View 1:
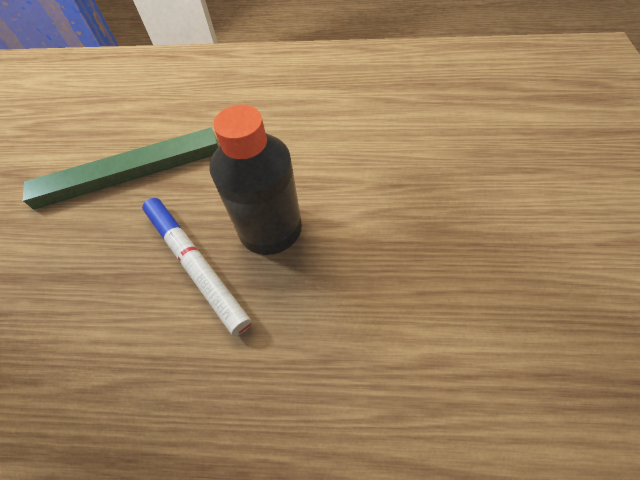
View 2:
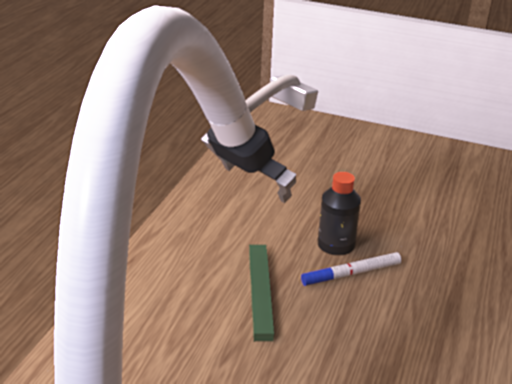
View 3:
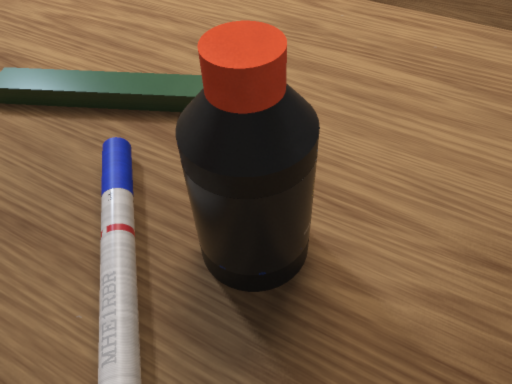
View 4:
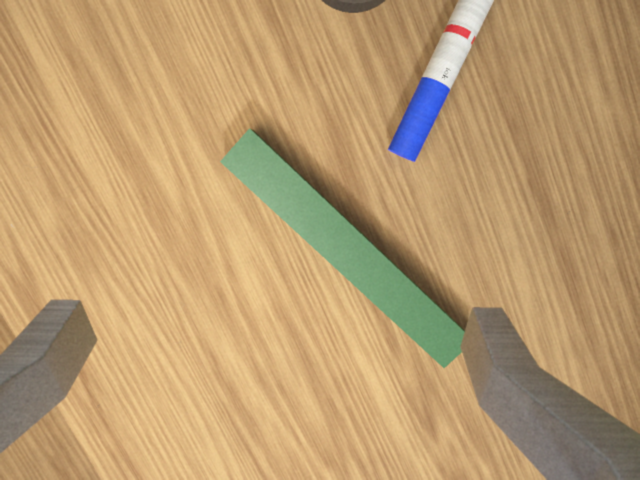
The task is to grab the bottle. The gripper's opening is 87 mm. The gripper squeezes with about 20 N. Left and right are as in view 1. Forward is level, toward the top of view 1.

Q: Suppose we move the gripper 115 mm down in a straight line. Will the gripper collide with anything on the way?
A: No
